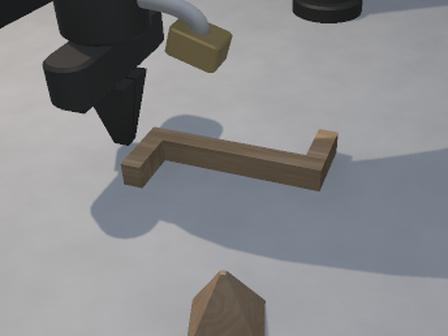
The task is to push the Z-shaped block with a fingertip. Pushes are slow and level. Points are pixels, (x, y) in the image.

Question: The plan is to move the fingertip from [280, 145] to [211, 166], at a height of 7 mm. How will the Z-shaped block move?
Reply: It slides along with almost no turn.
